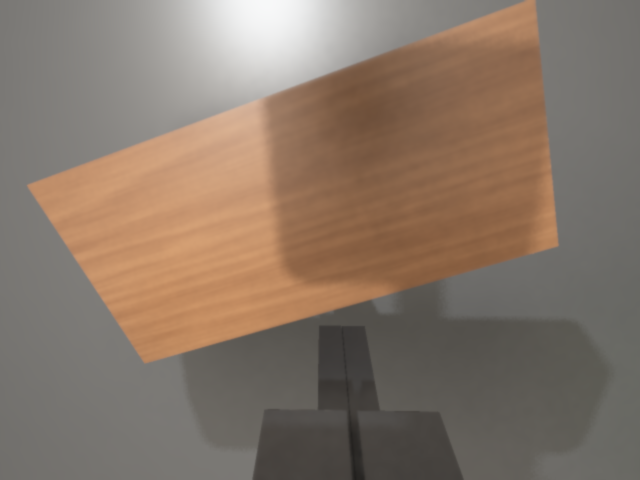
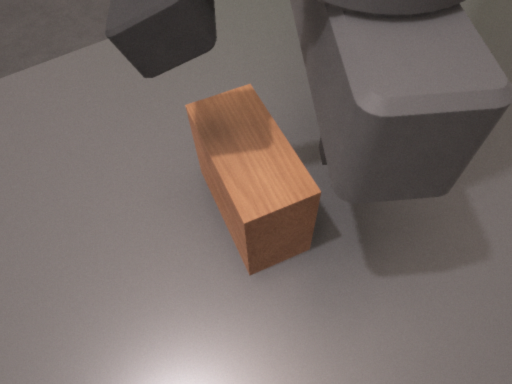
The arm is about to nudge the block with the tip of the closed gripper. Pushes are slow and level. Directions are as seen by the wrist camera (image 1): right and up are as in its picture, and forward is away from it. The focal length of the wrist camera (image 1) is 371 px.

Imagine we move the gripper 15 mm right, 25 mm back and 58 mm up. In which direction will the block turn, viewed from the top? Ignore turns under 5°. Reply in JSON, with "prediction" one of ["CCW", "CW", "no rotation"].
{"prediction": "CCW"}

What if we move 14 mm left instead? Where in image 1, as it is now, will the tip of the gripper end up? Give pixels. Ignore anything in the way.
(293, 349)

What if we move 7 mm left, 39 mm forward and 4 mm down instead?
(317, 331)

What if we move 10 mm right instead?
(374, 349)

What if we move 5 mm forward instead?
(339, 345)

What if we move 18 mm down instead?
(340, 407)

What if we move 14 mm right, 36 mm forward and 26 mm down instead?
(370, 387)
